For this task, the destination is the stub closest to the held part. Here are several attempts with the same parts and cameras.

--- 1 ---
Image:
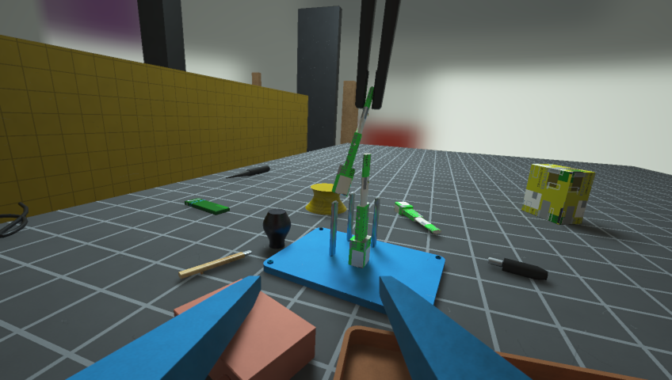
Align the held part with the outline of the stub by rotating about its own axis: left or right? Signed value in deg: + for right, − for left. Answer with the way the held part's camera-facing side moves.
-20
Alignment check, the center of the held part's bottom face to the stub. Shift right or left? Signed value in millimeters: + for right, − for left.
-3
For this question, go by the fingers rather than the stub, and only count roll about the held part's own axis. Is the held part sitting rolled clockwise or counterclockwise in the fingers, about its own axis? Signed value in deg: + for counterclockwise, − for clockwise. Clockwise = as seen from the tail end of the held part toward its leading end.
15
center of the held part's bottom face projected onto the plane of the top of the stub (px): [339, 202]

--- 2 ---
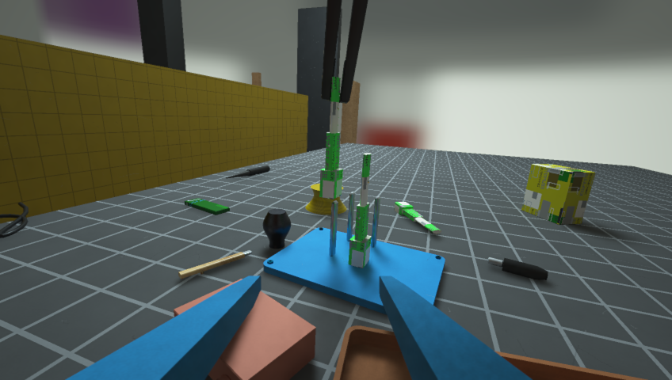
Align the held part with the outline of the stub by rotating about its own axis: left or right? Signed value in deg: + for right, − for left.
-1
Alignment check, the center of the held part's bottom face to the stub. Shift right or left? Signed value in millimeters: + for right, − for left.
3
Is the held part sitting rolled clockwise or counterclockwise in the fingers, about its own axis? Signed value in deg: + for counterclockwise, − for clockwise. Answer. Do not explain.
-30
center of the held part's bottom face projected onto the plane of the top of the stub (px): [330, 201]

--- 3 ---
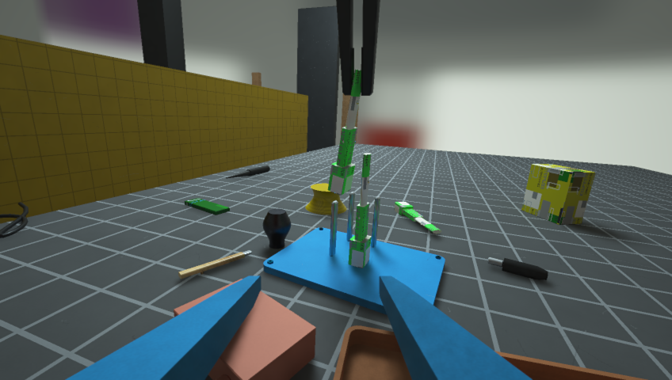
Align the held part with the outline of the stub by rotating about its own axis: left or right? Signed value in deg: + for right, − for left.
4
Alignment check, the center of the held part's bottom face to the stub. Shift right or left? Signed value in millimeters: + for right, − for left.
-3
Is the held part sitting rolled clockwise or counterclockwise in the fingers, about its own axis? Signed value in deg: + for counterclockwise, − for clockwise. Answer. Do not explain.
-5
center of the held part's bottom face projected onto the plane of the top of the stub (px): [338, 202]

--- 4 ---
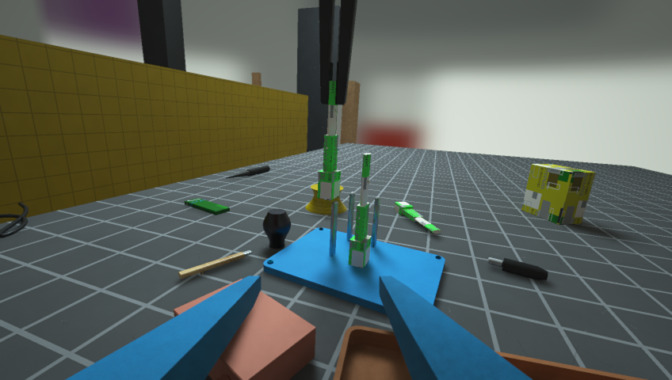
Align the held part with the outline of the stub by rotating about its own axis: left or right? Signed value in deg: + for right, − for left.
0
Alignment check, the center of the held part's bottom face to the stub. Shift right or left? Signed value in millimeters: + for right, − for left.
5
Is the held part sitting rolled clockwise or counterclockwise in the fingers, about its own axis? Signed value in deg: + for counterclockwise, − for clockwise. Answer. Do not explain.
-6
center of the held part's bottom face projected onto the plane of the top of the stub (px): [328, 200]

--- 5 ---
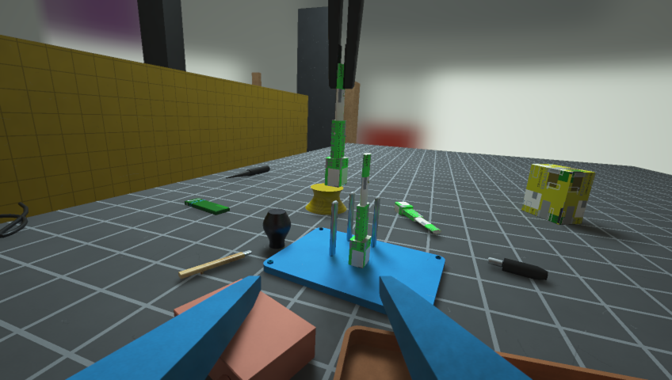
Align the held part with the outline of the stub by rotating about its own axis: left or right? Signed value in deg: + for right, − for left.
0
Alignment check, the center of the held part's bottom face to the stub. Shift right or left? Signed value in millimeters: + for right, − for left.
0
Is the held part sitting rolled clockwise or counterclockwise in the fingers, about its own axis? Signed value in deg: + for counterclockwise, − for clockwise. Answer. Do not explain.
0
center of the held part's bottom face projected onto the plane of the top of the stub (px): [335, 201]

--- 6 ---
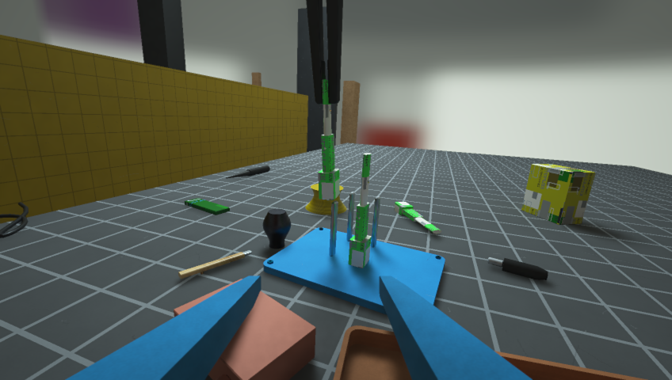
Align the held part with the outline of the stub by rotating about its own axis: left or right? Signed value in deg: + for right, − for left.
-7
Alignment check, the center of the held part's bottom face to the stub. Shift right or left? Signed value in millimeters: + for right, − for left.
4
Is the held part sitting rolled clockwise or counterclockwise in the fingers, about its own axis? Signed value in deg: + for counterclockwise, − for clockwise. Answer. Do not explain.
14
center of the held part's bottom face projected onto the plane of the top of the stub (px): [329, 200]

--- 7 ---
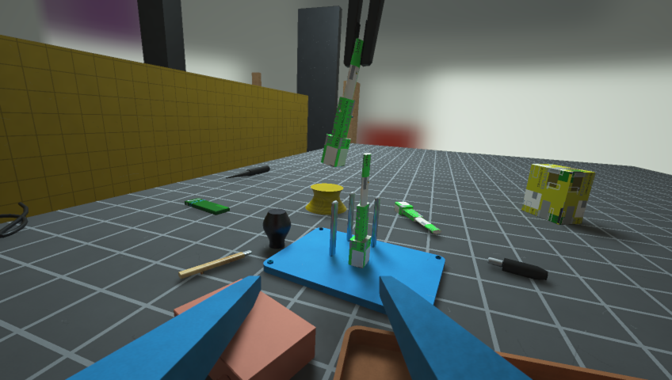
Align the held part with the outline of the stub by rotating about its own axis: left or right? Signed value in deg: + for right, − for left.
8
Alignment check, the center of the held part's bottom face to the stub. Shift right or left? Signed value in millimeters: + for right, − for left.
3
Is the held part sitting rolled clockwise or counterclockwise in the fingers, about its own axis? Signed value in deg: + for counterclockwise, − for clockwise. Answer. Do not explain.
0
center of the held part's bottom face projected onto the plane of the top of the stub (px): [330, 202]

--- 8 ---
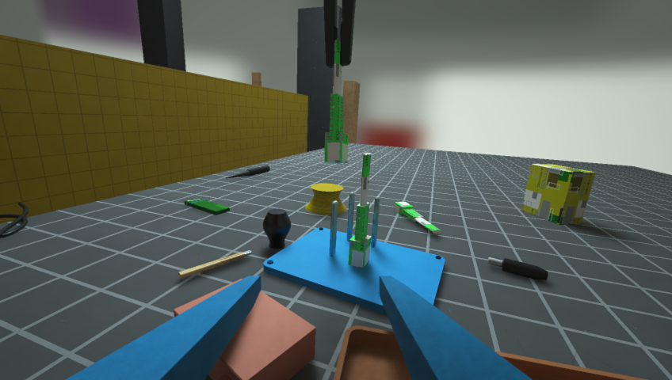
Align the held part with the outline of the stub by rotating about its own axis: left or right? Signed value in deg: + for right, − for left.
-1
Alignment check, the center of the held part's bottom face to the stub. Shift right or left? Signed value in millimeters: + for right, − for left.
1
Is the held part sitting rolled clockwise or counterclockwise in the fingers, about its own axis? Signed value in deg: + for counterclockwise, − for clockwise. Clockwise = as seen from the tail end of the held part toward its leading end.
0
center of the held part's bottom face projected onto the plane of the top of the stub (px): [334, 204]
